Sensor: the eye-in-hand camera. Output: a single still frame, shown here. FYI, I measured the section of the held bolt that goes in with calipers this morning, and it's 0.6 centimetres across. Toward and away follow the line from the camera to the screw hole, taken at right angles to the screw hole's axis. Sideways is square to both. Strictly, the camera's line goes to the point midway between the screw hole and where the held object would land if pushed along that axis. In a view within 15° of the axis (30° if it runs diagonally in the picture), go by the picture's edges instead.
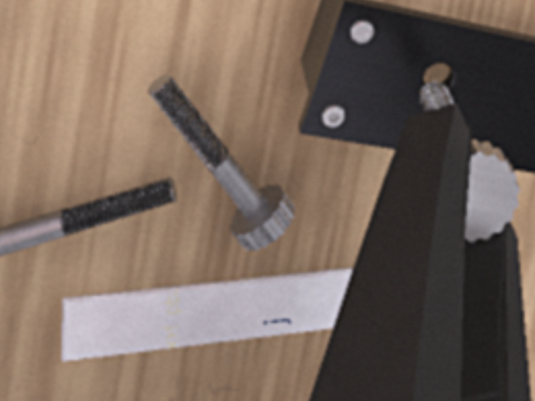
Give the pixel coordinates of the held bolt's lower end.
[433, 95]
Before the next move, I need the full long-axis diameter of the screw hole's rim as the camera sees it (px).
31
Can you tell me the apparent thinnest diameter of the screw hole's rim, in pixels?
27
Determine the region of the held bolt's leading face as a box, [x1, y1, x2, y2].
[419, 81, 447, 109]
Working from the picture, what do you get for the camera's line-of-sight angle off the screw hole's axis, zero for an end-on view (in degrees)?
31
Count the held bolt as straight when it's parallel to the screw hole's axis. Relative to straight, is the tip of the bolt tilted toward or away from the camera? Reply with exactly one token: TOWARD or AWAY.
AWAY
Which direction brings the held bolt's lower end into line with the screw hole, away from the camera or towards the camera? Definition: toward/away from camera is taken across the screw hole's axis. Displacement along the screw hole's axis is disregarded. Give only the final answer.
Away
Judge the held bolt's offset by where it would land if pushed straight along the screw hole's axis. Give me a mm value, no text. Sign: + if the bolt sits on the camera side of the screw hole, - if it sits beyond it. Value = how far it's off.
2.0
